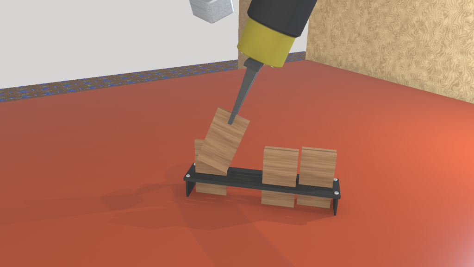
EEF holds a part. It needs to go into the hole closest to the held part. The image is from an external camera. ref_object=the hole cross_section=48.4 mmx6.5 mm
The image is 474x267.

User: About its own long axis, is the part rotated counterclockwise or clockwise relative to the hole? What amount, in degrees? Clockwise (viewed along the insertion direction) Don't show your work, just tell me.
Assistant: clockwise, 1°
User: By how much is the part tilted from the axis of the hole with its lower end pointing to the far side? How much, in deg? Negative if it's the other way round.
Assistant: 3
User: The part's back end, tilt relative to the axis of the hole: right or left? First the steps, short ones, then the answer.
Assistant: Lower end at [211, 165]
50 mm back along its center line: [224, 136]
If it were straight, that would be at [211, 134]
The difference has a component of 12.7 px right
At about 0.7 px/mm, that's 12.7 / 0.7 = 18.1 mm
Its back end leans asin(18.1 / 50) = 21° that way, so its lower end points left
Final answer: right
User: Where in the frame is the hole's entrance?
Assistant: [209, 176]
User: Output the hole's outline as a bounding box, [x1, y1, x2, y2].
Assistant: [193, 173, 225, 179]
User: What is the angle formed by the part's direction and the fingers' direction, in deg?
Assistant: 0°
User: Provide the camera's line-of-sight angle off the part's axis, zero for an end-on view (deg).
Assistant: 61°
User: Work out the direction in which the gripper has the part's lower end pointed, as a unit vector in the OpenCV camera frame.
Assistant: [-0.38, 0.84, 0.39]
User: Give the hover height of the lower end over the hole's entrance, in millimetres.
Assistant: 17.8 mm
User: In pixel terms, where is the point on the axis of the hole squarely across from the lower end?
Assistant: [209, 165]
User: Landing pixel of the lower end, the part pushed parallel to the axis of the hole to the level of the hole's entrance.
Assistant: [211, 175]
